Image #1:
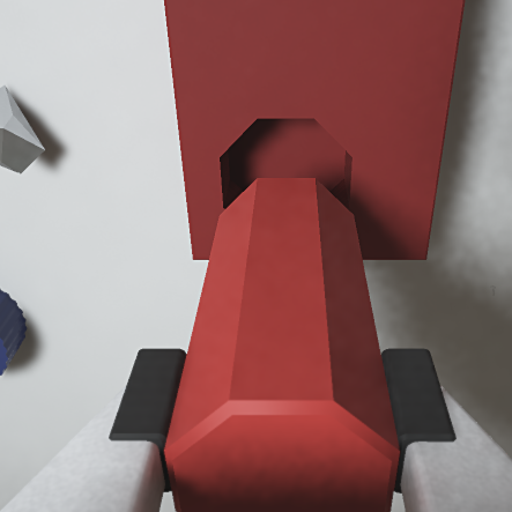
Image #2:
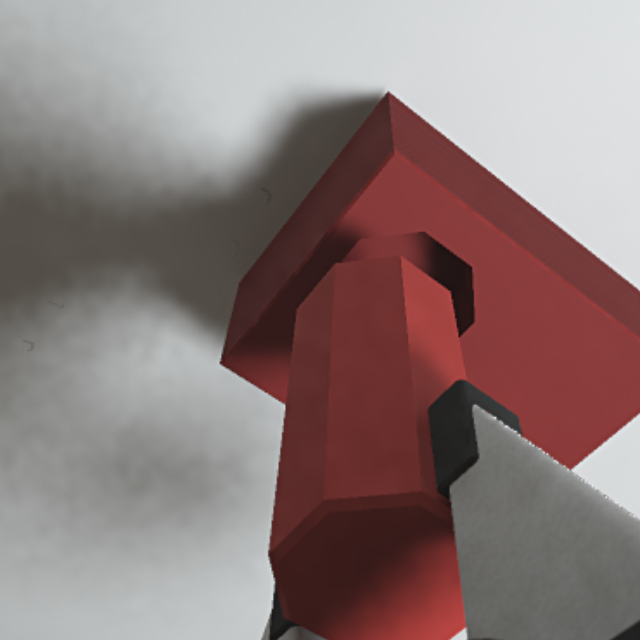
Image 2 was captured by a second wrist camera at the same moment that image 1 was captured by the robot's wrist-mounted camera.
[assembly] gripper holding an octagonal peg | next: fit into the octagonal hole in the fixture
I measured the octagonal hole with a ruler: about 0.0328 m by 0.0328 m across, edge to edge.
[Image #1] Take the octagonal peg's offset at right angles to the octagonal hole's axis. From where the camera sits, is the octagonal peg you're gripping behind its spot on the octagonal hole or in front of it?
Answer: Behind

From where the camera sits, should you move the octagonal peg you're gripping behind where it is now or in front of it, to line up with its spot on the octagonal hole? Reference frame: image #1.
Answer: In front
